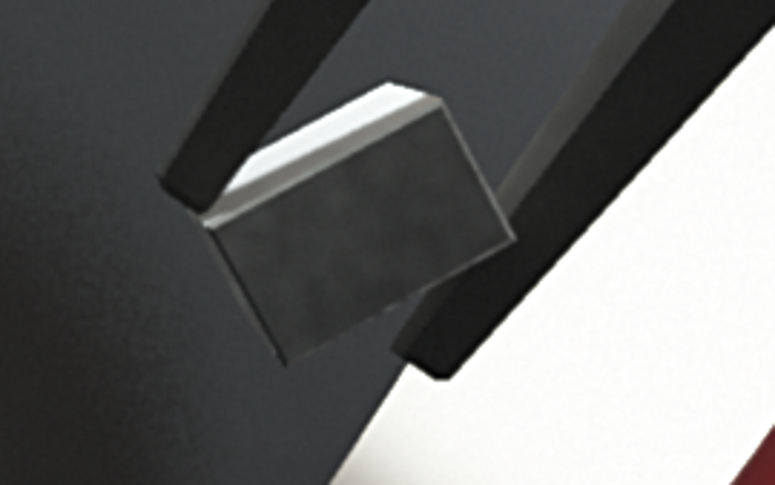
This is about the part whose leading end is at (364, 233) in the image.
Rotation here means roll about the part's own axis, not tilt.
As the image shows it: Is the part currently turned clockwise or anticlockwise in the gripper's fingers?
Clockwise

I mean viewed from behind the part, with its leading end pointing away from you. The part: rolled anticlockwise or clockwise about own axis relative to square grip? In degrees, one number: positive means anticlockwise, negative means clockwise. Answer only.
+25
